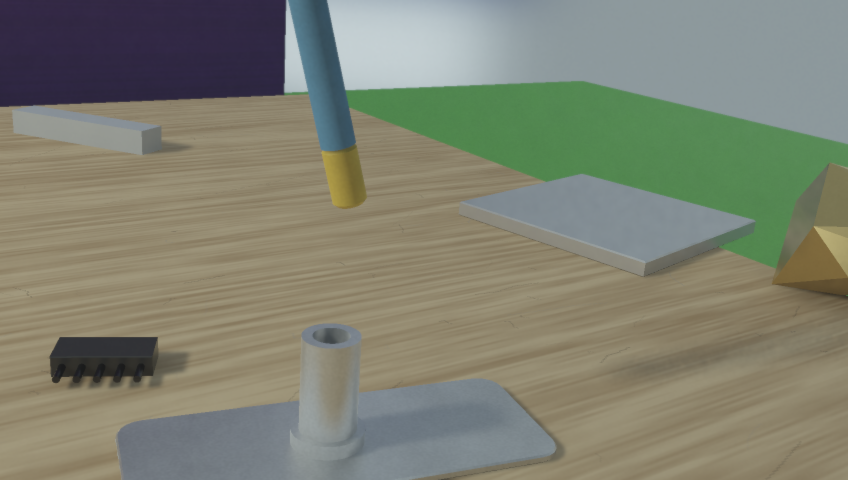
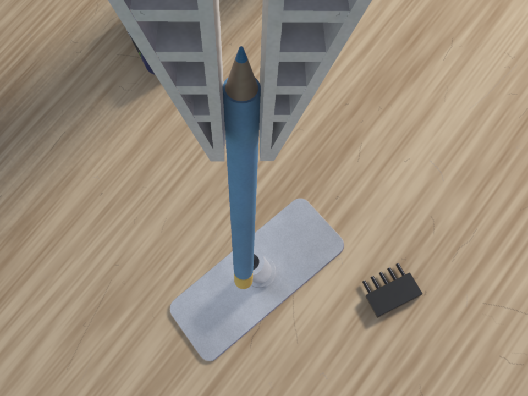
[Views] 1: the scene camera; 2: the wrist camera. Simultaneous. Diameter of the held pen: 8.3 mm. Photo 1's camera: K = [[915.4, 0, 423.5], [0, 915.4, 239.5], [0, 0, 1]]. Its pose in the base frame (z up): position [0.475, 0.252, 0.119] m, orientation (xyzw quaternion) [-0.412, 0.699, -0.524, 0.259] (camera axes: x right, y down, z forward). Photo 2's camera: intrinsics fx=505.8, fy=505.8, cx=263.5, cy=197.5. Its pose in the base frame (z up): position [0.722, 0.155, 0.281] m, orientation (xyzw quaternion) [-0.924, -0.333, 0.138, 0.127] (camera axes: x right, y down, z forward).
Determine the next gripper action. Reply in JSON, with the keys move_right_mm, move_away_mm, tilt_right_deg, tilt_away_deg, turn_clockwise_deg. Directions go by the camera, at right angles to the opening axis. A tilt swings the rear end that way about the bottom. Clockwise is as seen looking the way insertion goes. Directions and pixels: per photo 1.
{"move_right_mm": -3.1, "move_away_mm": -14.5, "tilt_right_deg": 14, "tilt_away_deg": 3, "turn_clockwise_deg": 0}
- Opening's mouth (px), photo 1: (331, 335)
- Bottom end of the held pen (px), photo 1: (350, 203)
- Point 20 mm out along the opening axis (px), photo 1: (334, 254)
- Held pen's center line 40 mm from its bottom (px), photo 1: (315, 35)
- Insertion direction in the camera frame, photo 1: [-0.07, 0.95, 0.32]
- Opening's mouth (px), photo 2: (250, 261)
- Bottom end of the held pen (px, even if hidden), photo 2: (243, 280)
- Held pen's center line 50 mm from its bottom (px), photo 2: (243, 238)
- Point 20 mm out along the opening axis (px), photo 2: (242, 253)
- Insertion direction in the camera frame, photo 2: [0.17, 0.33, 0.93]
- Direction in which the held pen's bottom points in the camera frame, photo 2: [-0.03, 0.46, 0.89]
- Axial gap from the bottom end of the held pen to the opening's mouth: 28 mm
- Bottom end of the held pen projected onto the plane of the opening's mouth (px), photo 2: (255, 290)
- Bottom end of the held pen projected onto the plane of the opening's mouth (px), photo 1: (345, 311)
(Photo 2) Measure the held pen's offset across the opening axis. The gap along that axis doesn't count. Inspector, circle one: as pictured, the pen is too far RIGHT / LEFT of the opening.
Right
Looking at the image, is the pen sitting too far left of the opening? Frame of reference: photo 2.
No
